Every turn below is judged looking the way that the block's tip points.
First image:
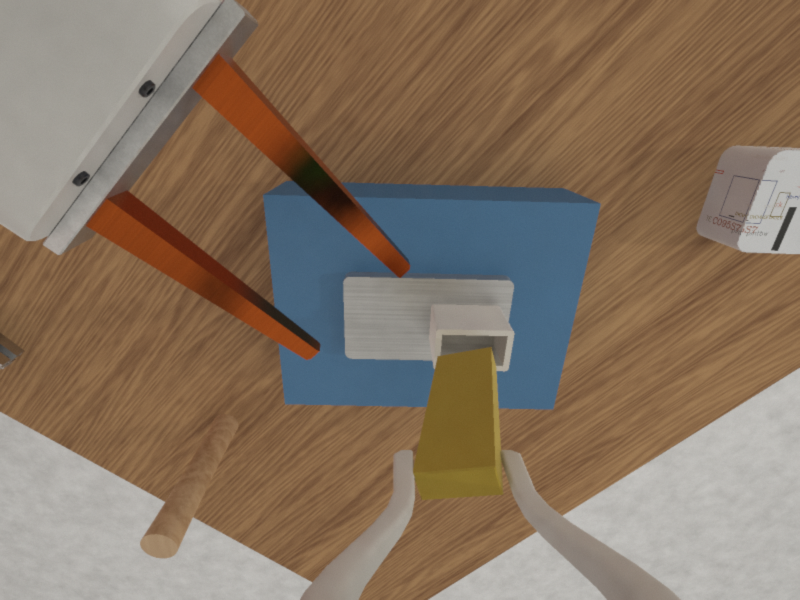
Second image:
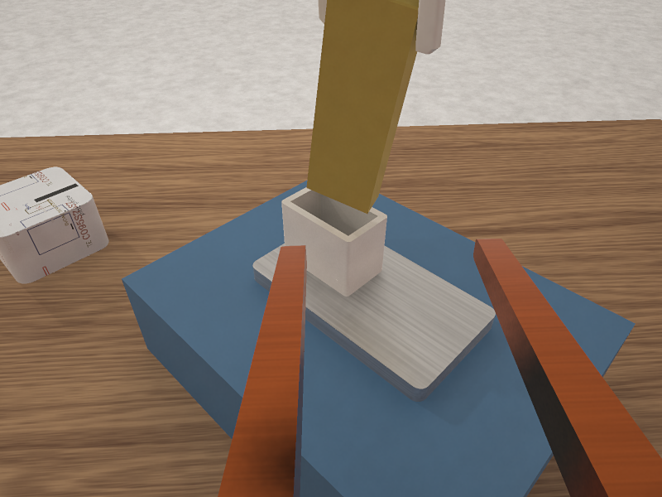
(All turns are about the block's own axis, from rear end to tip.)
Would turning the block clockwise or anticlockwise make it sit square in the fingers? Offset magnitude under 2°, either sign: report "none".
Clockwise
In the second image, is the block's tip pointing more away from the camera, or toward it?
Away
